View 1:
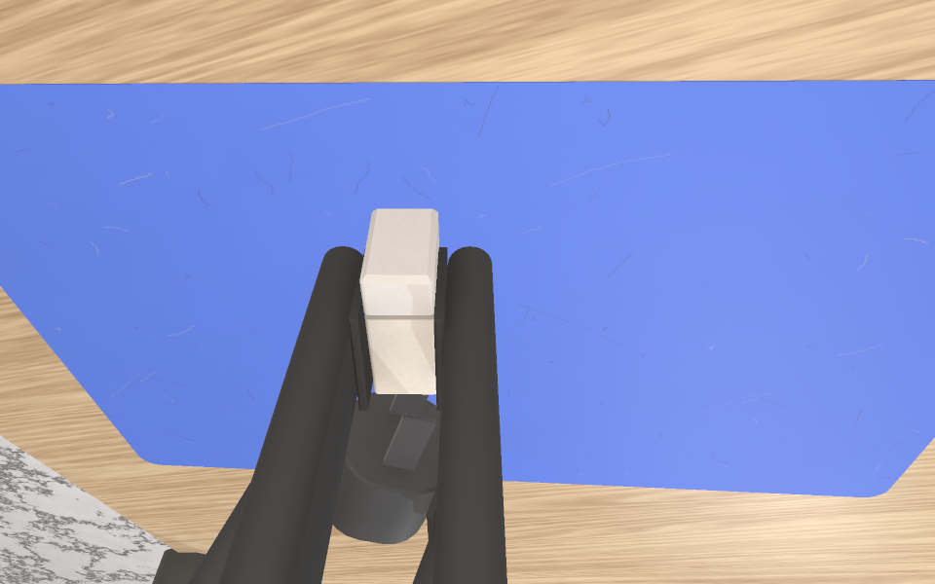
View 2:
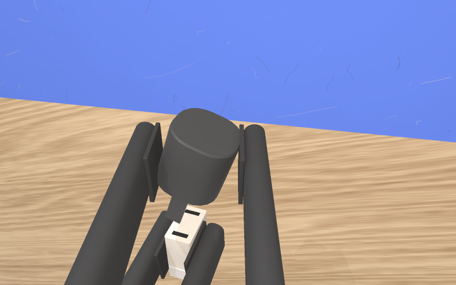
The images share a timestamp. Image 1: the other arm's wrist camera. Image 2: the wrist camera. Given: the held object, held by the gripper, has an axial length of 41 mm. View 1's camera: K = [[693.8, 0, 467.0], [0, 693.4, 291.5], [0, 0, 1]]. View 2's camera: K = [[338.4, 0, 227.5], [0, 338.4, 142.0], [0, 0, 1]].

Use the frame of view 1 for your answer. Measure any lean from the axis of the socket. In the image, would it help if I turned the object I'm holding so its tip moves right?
No
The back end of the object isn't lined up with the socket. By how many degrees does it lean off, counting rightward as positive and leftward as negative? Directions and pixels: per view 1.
-17°
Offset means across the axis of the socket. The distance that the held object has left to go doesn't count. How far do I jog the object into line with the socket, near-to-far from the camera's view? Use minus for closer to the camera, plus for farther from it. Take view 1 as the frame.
+1.5 mm
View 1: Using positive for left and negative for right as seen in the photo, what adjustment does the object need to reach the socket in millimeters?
+1.8 mm
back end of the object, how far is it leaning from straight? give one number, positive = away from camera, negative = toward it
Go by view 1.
+5°
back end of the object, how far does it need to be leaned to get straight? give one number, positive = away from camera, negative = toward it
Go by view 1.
-5°
